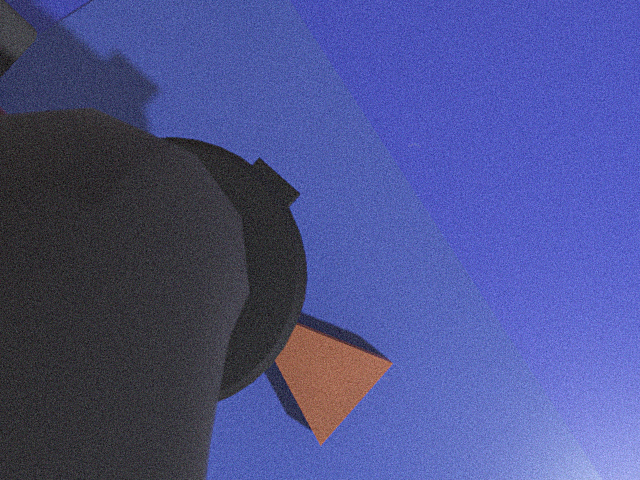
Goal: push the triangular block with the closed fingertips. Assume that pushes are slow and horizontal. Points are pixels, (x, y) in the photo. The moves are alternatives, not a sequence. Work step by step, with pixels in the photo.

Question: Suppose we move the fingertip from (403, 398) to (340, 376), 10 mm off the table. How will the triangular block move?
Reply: Center of mass: (319, 368)
The line of the push goes through the center of mass.
That leaves almost no lever to turn it.
Answer: It slides along with almost no turn.

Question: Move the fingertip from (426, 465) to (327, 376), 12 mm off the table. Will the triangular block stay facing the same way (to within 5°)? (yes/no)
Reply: Center of mass: (319, 368)
The line of the push goes through the center of mass.
That leaves almost no lever to turn it.
Answer: yes

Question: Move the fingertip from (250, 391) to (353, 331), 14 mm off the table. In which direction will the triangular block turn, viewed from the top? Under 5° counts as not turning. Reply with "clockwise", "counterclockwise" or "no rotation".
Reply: Center of mass: (319, 368)
Looking along the push, its line passes 7 mm left of the center of mass.
Pushing on the left turns it clockwise.
Answer: clockwise

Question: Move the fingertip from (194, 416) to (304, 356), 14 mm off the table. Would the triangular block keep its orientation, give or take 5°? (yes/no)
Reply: Center of mass: (319, 368)
Looking along the push, its line passes 8 mm left of the center of mass.
Pushing on the left turns it clockwise.
Answer: no

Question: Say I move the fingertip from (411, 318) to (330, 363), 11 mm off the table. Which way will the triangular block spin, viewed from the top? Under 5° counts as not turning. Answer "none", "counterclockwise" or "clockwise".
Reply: Center of mass: (319, 368)
The line of the push goes through the center of mass.
The fingertip meets that side 40° from head-on, so it slides along it, and the force ends up left of the center of mass.
That turns it clockwise.
Answer: clockwise

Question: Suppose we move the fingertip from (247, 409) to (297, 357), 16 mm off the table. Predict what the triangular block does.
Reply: Center of mass: (319, 368)
Looking along the push, its line passes 11 mm left of the center of mass.
Pushing on the left turns it clockwise.
Answer: It slides, and turns clockwise by about 25° (seen from above).
